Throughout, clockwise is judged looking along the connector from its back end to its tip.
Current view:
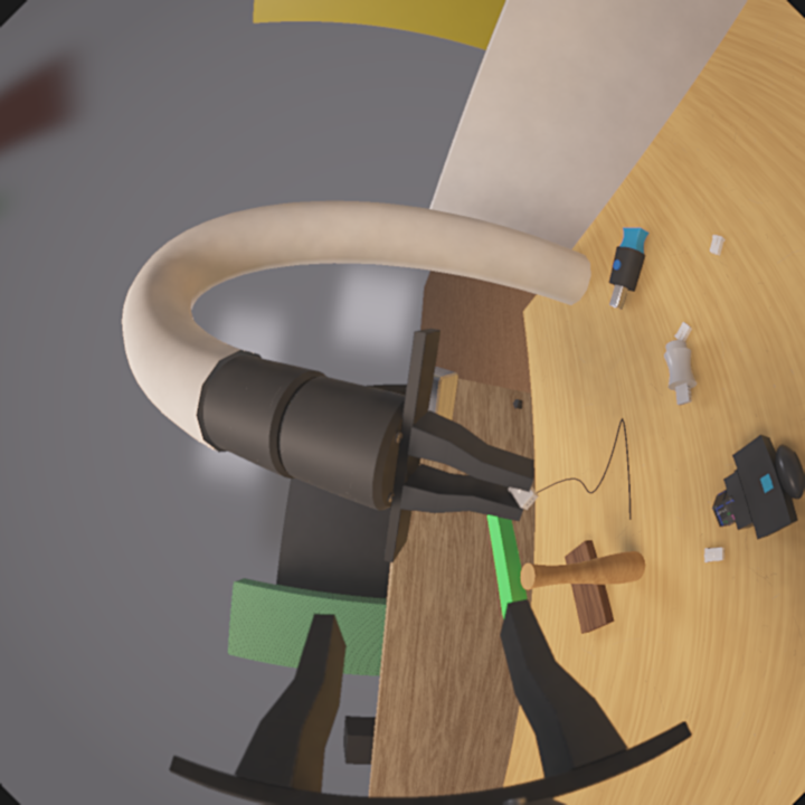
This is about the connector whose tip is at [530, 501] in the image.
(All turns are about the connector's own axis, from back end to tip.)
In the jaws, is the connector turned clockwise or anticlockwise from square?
Anticlockwise
